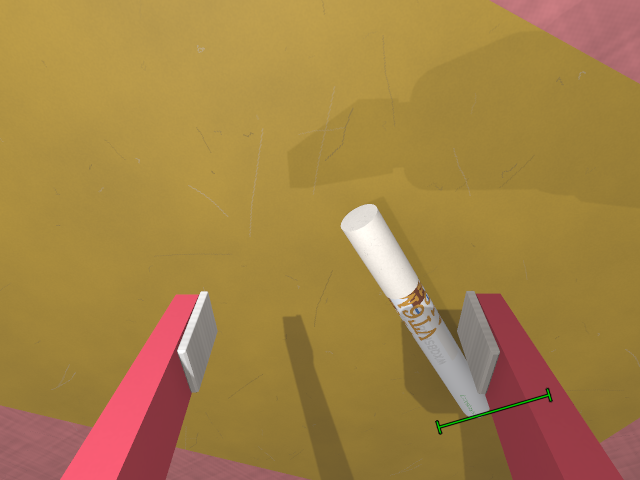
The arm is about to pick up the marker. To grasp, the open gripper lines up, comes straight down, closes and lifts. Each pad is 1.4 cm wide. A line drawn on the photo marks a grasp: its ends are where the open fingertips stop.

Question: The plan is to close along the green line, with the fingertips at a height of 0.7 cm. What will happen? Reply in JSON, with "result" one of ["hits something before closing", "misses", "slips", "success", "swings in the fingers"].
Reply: {"result": "misses"}
